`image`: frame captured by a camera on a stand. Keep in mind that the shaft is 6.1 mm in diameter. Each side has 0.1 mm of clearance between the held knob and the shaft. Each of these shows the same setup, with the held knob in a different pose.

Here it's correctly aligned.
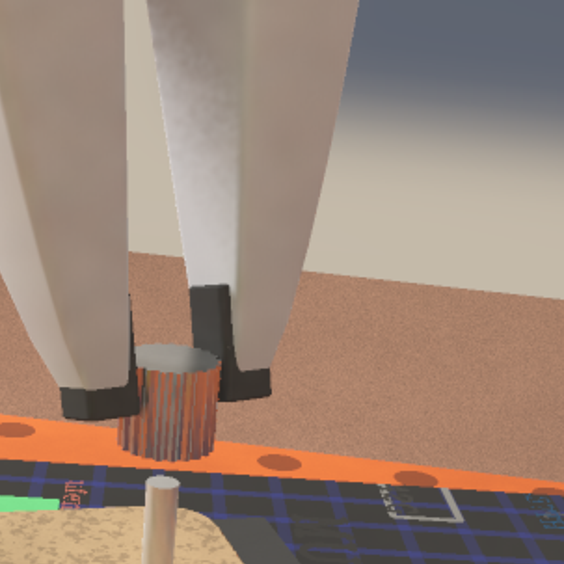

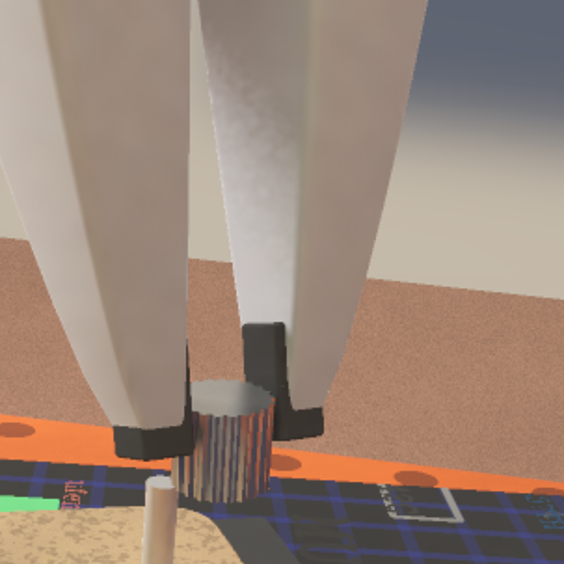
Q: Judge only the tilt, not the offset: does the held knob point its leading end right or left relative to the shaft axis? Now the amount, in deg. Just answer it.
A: right, 3 degrees

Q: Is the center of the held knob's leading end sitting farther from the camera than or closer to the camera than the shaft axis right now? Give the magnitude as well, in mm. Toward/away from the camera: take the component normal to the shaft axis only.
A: closer, 5.3 mm

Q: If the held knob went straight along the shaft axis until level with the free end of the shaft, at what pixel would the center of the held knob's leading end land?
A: (218, 498)

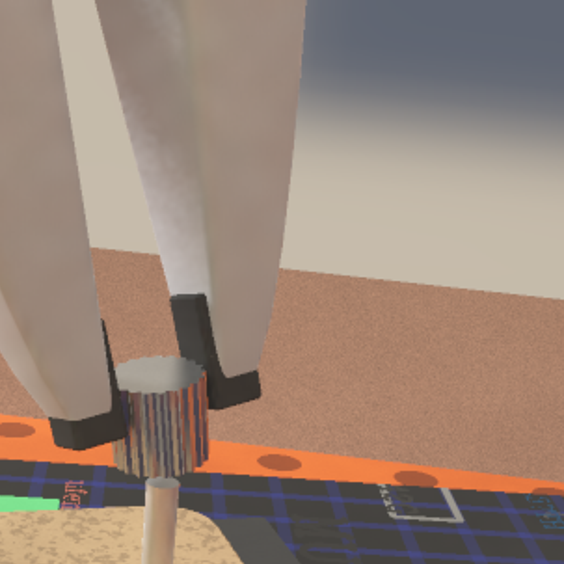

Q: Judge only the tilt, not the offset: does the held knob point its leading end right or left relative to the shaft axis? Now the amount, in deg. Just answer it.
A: right, 7 degrees

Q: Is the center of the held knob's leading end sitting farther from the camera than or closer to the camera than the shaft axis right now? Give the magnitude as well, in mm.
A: farther, 1.2 mm

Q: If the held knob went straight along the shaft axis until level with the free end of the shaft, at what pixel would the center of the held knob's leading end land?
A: (159, 479)

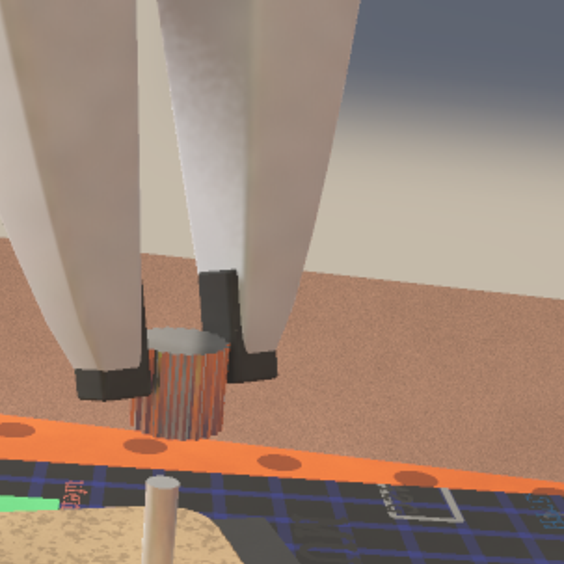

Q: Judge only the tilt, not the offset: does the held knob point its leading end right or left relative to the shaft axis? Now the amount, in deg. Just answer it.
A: 0 degrees

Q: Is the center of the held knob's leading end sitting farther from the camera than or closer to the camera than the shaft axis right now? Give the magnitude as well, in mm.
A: farther, 9.9 mm

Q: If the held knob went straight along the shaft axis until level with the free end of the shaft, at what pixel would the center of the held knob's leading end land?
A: (173, 463)

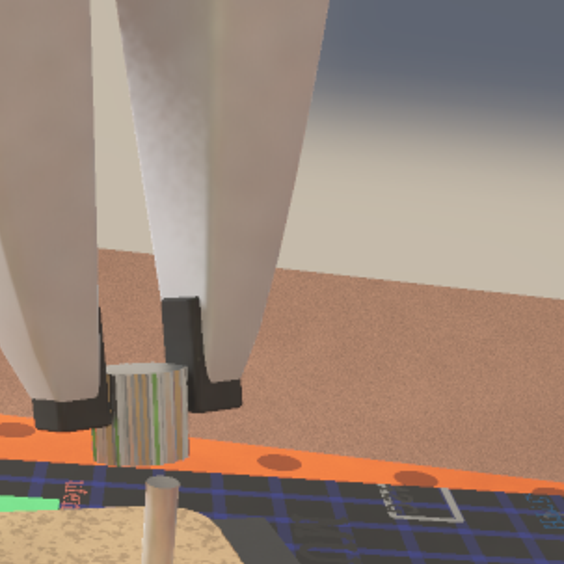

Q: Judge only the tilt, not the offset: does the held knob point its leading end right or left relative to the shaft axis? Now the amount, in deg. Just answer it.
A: right, 6 degrees

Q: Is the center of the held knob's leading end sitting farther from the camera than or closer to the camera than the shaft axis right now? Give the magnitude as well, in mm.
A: farther, 0.3 mm

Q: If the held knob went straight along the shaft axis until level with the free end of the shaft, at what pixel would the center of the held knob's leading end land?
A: (140, 479)

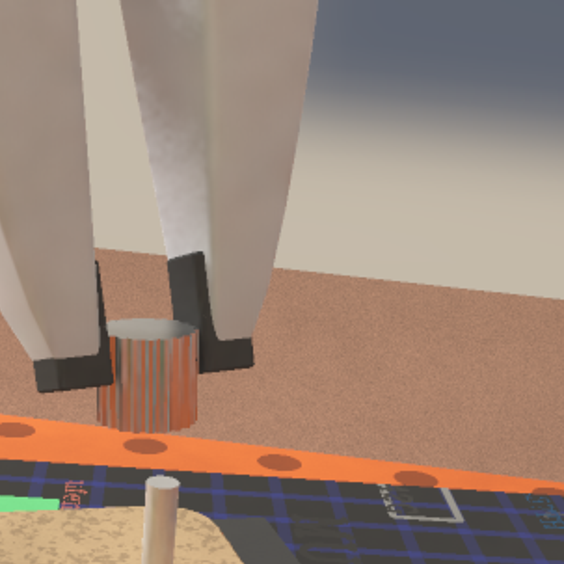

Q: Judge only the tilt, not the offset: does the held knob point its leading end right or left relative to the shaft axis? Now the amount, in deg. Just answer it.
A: right, 3 degrees

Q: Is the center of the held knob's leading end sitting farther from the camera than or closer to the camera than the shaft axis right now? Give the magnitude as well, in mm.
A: closer, 2.5 mm

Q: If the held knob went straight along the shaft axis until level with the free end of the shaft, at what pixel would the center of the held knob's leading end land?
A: (142, 486)

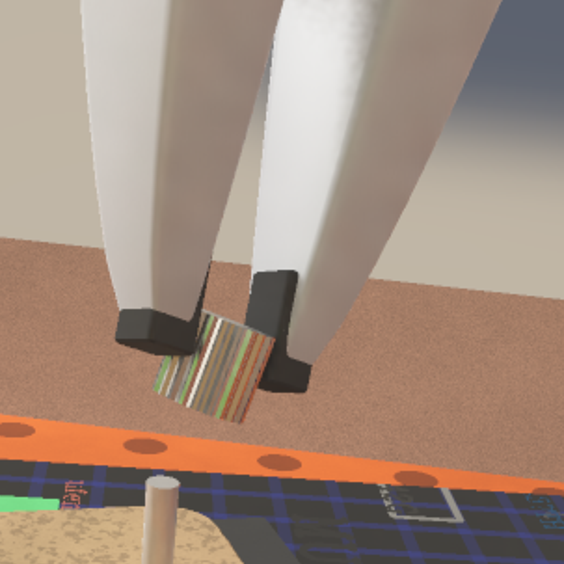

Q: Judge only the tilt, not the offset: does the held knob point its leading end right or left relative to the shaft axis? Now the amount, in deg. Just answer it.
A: left, 16 degrees

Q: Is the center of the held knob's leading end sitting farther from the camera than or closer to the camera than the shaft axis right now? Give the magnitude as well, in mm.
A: farther, 3.6 mm

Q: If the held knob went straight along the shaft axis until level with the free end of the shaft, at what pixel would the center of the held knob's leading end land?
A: (191, 477)

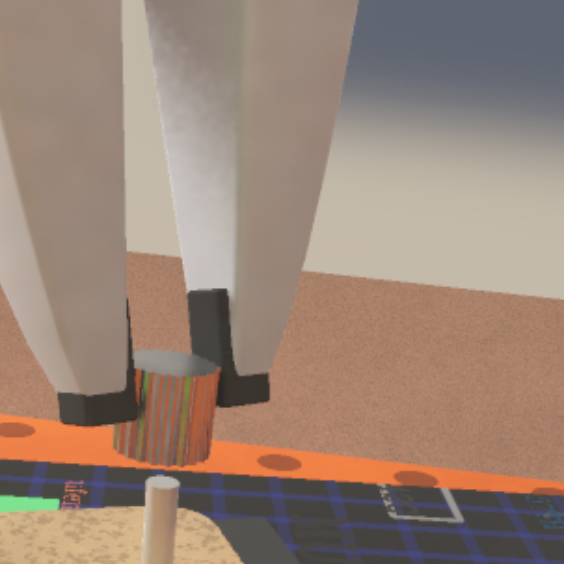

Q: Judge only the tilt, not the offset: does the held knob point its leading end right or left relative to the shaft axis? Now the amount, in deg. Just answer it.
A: left, 2 degrees

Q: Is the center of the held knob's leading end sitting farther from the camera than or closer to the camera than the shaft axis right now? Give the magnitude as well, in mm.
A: closer, 2.2 mm

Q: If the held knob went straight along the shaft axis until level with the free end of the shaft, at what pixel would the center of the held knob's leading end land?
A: (158, 486)
